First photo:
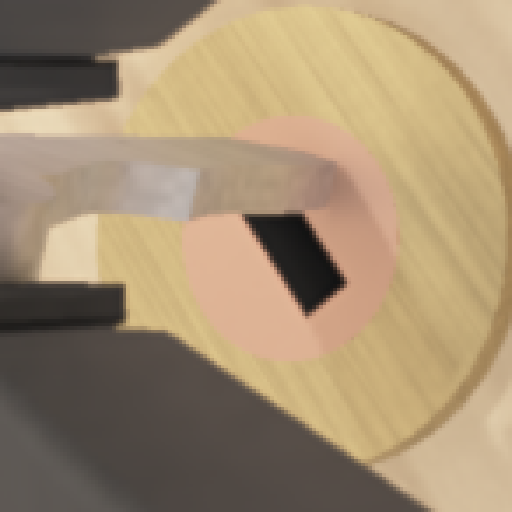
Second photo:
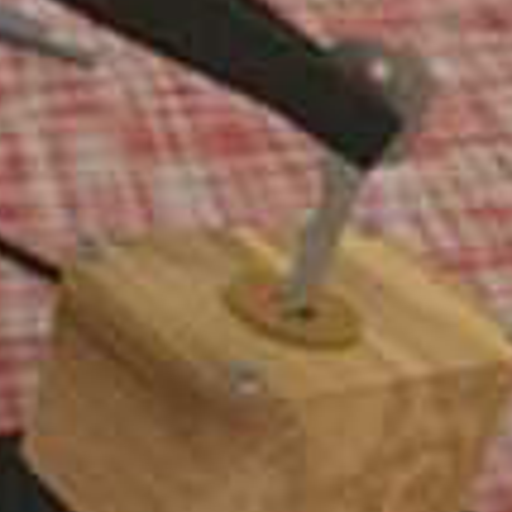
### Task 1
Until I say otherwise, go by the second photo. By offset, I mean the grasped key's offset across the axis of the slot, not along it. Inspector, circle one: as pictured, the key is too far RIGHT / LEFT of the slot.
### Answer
Left

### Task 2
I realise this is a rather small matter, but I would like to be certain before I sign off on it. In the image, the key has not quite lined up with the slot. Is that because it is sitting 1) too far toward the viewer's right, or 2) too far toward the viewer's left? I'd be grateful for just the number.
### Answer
2

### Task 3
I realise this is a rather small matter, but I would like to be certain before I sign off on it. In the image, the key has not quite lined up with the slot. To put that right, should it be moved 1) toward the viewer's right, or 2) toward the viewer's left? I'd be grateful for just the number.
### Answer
1

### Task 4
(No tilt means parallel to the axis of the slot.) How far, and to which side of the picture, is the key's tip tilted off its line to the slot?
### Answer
3° to the left

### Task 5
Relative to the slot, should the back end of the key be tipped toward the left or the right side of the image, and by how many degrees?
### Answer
Toward the left side, 3 degrees

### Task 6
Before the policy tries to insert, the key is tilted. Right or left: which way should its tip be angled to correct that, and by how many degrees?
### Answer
Right, 3 degrees

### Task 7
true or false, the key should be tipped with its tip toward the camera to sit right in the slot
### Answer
false

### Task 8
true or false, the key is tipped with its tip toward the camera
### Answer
true

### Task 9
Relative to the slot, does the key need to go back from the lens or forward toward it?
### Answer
Back from the lens, 4 mm.

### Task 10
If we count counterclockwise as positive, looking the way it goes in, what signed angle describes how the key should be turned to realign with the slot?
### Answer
-36°

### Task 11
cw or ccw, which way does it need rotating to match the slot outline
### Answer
cw

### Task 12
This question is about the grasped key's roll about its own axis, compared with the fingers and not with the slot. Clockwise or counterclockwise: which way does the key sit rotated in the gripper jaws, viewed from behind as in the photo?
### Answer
Clockwise

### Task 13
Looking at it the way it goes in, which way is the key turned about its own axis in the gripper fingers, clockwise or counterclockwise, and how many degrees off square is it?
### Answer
17° clockwise

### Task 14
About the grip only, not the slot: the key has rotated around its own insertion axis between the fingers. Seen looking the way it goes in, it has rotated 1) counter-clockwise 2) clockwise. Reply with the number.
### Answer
2
